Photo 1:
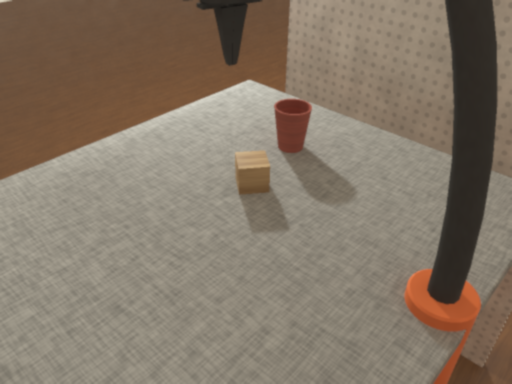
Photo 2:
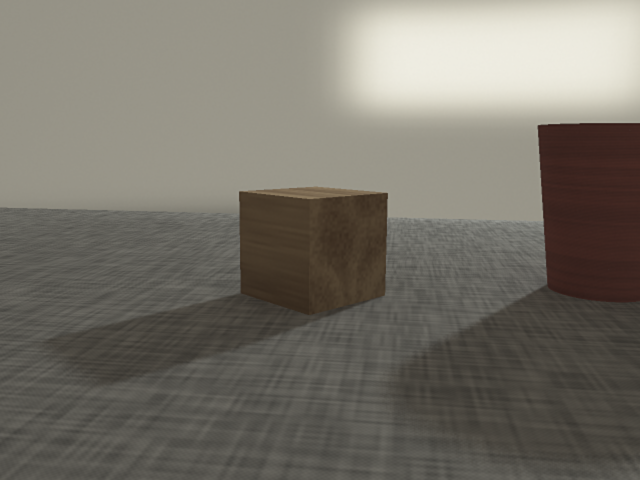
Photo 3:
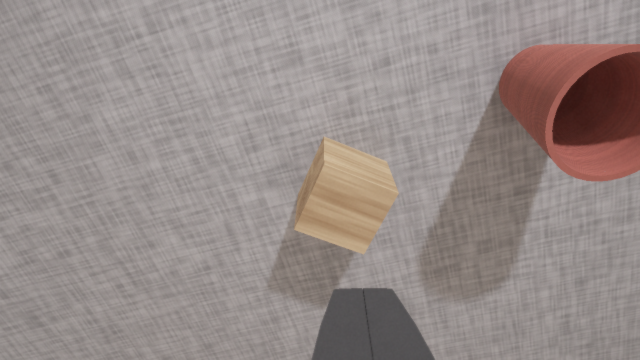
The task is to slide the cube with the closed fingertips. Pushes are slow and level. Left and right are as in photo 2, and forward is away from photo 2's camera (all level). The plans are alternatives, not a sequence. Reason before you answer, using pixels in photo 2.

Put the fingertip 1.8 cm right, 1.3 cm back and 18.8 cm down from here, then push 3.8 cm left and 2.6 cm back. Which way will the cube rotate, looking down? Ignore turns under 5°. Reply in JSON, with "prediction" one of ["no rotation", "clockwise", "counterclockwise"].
Center of mass: (312, 243)
Path: (377, 256) to (312, 265)
Looking along the push, its line passes 1.4 cm right of the center of mass.
Pushing on the right turns it counterclockwise.
Answer: {"prediction": "counterclockwise"}

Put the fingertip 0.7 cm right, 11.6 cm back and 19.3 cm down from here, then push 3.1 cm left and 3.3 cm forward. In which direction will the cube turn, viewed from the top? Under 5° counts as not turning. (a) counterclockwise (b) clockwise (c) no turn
Center of mass: (312, 243)
Path: (374, 316) to (301, 295)
Looking along the push, its line passes 2.2 cm left of the center of mass.
Pushing on the left turns it clockwise.
Answer: b
